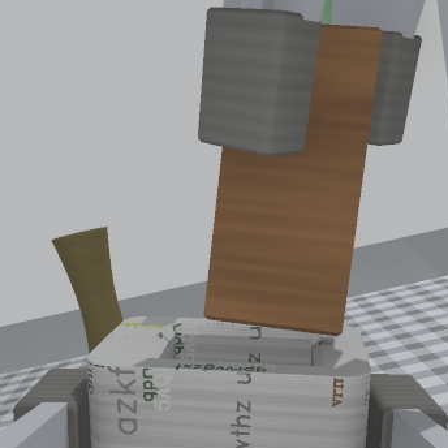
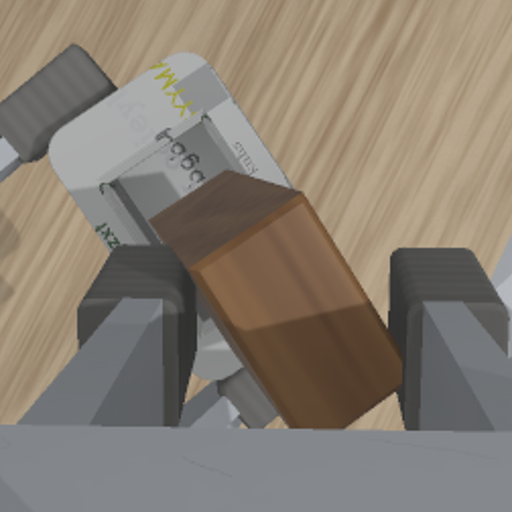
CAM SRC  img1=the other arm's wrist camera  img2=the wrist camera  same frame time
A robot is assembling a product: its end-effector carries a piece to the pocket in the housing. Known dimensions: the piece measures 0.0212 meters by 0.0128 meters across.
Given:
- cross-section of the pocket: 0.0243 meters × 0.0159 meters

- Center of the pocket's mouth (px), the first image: [238, 342]
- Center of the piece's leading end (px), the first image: [273, 323]
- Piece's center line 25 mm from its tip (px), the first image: [293, 168]
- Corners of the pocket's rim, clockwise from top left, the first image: [175, 325], [312, 331], [313, 362], [154, 355]
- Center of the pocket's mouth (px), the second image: [201, 223]
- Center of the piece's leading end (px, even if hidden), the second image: [227, 257]
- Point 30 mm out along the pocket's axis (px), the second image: [188, 258]
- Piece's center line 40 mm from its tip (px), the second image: [294, 314]
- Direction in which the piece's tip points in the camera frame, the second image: [-0.21, 0.00, 0.98]
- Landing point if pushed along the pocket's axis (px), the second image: [227, 253]
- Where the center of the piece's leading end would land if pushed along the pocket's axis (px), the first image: [273, 343]
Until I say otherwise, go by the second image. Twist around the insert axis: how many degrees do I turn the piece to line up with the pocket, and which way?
1.7°, counterclockwise
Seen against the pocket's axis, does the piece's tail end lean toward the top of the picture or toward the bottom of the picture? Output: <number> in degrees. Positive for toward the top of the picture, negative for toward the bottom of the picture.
1.2
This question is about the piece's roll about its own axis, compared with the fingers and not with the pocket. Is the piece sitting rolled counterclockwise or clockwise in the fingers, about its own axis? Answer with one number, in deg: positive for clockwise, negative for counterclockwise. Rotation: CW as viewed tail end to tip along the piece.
-32.8
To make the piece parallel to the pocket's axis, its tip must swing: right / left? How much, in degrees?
Right, 10.8°
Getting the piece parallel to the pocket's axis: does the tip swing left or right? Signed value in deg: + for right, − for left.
10.8
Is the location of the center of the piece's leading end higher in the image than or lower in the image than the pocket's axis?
Lower
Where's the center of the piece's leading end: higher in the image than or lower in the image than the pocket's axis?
Lower
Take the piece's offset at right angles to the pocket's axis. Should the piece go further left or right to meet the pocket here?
left
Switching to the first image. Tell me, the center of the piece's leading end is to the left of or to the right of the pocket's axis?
Right
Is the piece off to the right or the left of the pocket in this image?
The right
